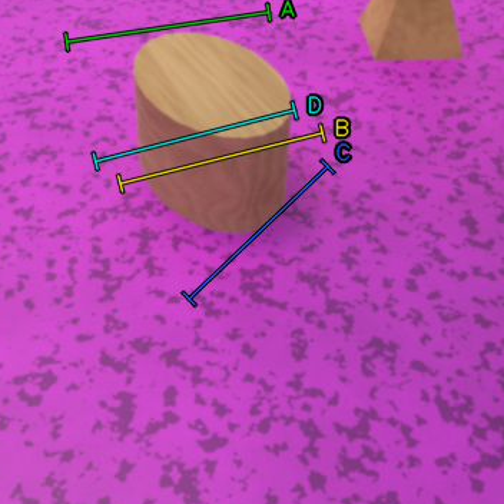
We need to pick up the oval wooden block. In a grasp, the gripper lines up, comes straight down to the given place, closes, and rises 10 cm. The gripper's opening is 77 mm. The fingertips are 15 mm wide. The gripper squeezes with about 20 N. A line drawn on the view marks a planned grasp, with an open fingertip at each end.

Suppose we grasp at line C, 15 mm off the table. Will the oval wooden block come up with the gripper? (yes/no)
no
